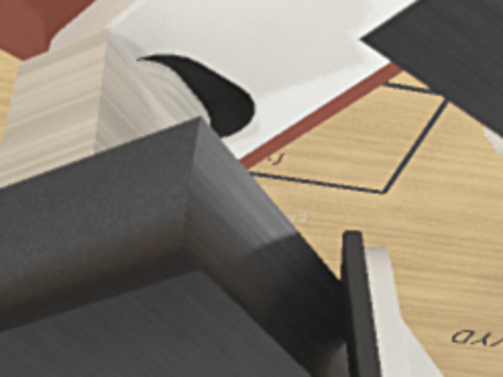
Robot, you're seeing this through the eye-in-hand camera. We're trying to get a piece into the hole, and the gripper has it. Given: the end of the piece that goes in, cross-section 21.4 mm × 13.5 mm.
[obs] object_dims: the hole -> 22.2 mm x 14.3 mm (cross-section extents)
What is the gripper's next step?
Turn the piece 20° counterclockwise, as seen from its back end. Move the piece 5 mm right and 2 mm farther from the camera. Then slide it straight in.
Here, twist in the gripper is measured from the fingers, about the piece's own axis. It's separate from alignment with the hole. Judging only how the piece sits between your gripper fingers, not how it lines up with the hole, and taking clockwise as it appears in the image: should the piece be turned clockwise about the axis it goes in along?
Yes
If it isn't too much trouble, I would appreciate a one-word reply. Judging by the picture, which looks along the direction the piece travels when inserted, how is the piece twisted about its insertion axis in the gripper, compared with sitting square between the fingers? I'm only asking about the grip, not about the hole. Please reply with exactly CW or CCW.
CCW
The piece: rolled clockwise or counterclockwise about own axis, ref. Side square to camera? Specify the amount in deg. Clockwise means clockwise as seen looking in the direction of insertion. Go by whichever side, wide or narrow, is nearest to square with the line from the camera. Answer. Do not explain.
counterclockwise, 32°
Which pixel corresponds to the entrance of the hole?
[186, 99]
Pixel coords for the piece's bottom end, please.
[152, 104]
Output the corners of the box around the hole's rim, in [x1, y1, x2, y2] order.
[119, 57, 250, 137]
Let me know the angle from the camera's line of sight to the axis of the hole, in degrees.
52°
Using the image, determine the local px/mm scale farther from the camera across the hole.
4.1
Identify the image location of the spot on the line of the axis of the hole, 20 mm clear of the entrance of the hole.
[181, 219]
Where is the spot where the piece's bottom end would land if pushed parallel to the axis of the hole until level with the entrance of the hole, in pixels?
[154, 89]
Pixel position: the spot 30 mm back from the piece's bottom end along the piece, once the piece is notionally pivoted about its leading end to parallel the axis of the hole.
[136, 305]
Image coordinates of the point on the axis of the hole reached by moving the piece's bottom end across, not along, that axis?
[185, 113]
